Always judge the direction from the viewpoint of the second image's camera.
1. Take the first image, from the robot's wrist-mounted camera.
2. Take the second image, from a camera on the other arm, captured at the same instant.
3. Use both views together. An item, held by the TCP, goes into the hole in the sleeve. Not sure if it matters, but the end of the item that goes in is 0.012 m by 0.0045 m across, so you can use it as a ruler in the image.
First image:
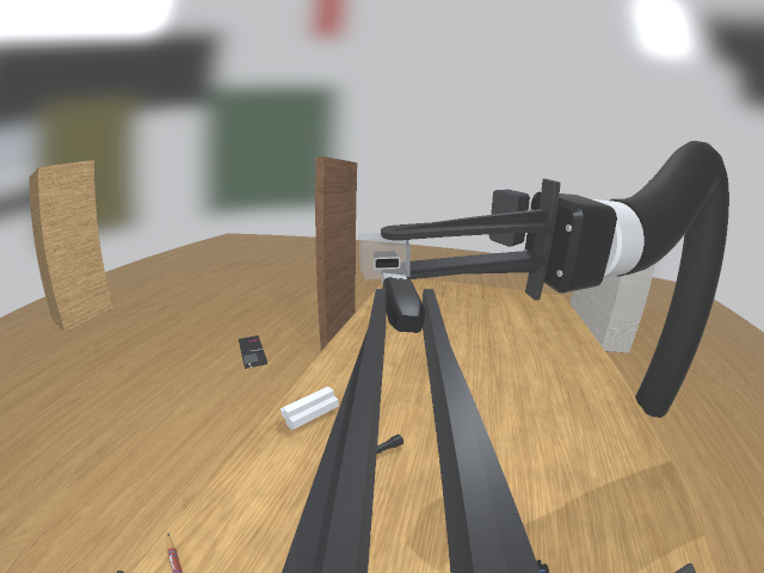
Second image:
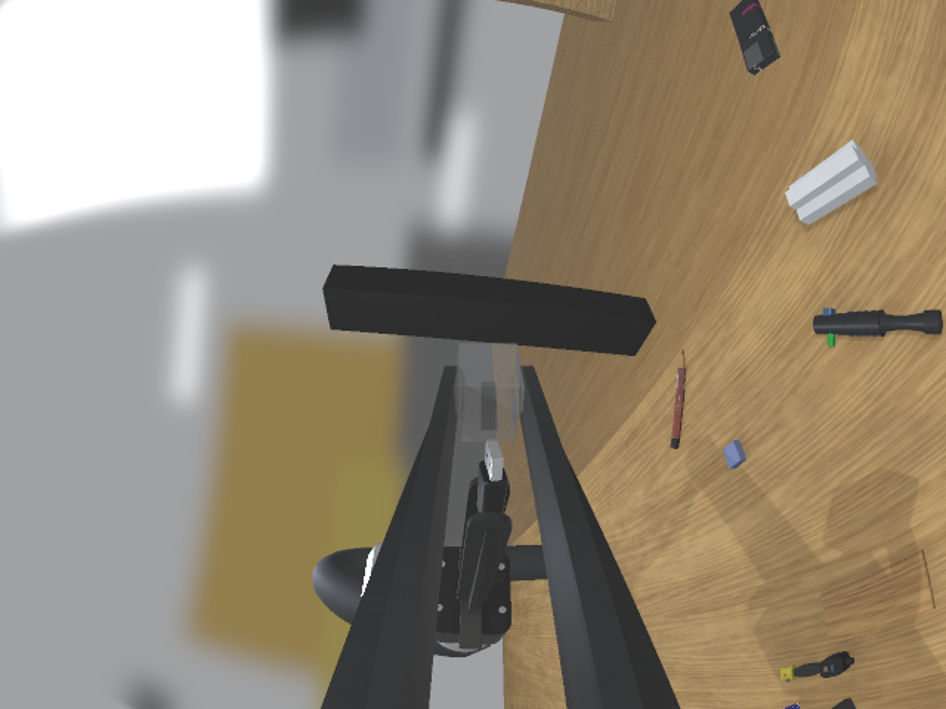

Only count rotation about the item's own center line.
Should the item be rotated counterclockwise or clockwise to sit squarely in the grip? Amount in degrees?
clockwise, 11.0 degrees

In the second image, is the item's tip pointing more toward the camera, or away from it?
toward
